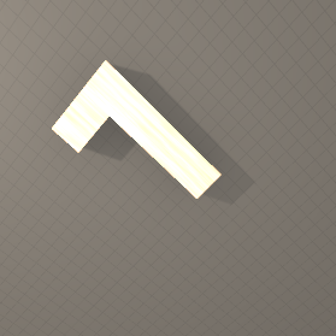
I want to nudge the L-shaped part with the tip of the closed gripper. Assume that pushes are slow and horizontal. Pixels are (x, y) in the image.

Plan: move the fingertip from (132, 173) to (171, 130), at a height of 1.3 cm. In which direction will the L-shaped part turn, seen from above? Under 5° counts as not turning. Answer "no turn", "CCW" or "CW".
CCW
